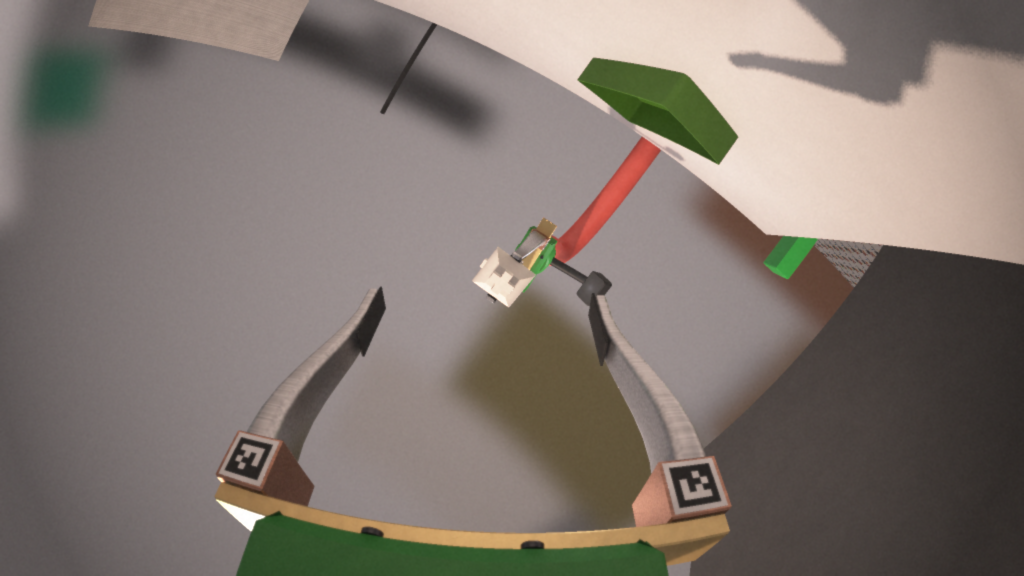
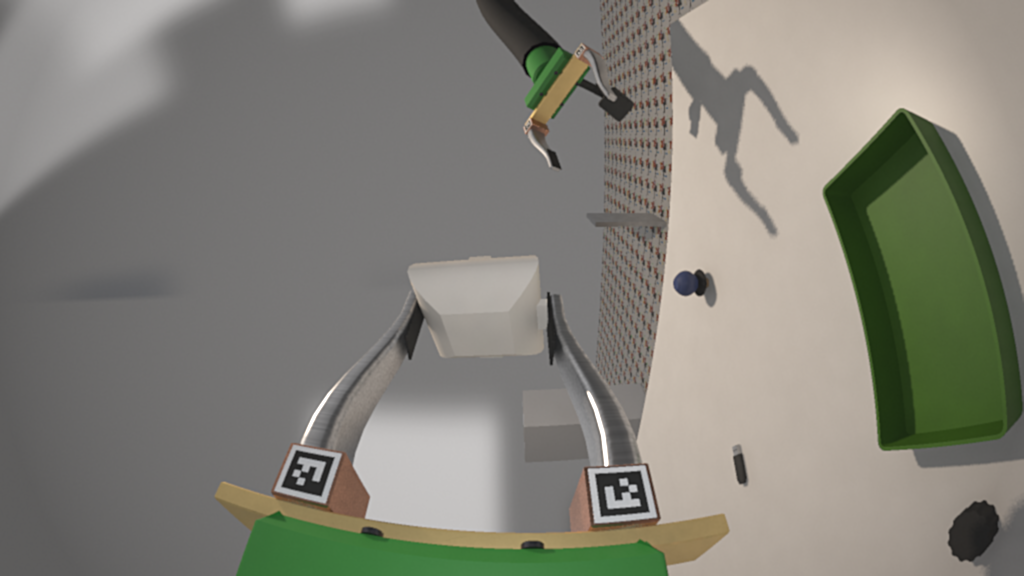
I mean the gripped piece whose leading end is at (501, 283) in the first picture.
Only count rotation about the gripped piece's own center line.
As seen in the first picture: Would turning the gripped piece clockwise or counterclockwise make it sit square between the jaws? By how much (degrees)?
counterclockwise, 7.0 degrees
